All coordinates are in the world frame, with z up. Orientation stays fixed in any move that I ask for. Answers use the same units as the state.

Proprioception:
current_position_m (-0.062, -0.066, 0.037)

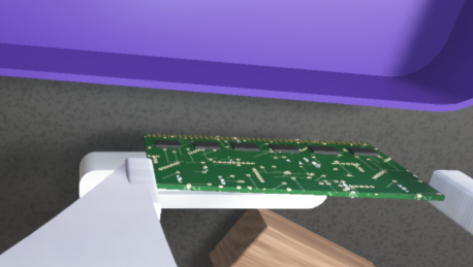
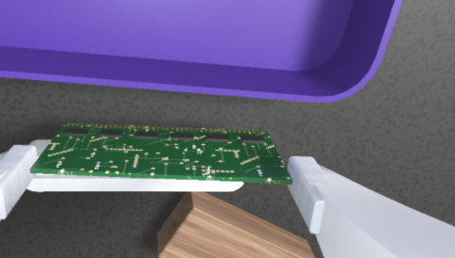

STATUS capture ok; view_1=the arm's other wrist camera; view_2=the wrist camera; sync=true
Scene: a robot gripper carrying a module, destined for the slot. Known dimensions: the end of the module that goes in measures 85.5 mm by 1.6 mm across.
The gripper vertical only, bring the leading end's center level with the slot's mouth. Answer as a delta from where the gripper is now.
(0.000, 0.000, -0.005)
